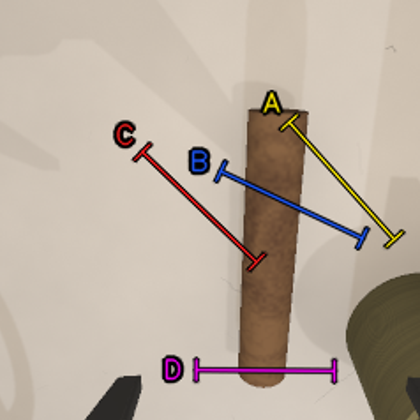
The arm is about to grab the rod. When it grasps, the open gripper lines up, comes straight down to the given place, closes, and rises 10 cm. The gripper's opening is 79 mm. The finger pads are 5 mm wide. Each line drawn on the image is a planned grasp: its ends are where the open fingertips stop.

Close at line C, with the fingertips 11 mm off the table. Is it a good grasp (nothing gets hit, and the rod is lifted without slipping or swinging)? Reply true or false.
false
